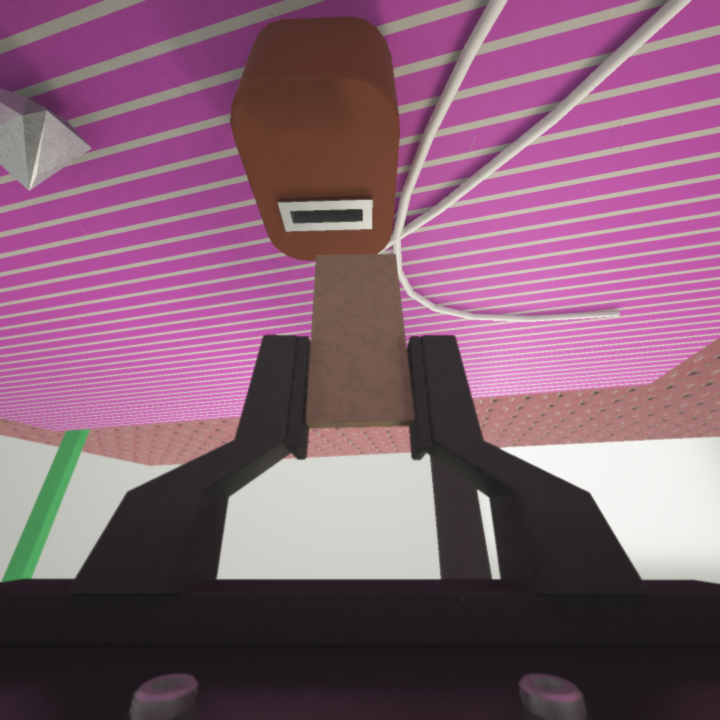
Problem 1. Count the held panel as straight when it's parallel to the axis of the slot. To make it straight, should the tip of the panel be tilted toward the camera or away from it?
The tip should be tilted 2° toward the camera.
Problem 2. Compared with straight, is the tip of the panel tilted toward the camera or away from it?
The tip is tilted 2° away from the camera.
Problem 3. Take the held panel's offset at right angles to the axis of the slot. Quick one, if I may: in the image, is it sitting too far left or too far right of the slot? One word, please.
right
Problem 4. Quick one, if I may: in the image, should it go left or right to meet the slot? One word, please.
left
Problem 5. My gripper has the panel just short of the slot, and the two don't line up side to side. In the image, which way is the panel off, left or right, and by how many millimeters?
Right, 8 mm
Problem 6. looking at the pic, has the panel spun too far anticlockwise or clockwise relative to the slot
clockwise
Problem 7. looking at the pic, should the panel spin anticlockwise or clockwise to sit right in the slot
anticlockwise
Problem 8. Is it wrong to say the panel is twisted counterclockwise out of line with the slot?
Yes
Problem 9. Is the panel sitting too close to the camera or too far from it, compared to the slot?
Too close
